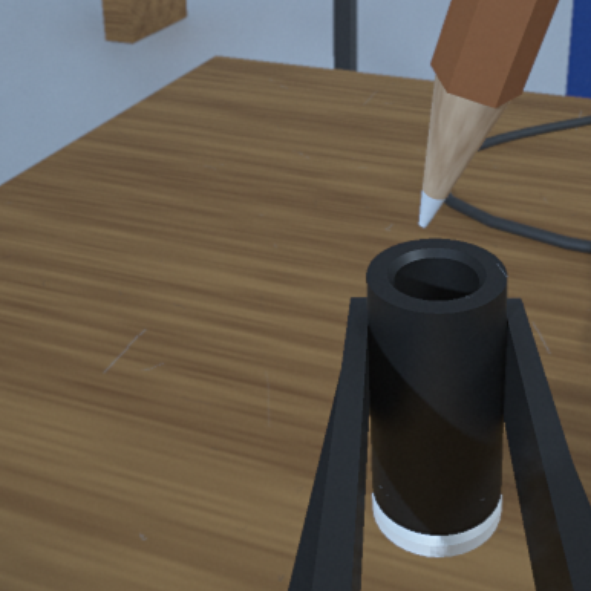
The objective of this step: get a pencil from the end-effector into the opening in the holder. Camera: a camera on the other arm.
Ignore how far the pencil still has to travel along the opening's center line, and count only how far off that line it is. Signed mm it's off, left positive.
1.6 mm

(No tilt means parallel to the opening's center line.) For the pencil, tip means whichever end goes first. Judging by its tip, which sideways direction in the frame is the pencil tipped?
Left

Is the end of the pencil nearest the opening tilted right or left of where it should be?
left

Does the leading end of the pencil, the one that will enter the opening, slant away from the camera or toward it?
away

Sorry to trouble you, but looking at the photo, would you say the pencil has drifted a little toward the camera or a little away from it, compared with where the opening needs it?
toward

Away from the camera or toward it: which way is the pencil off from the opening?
toward
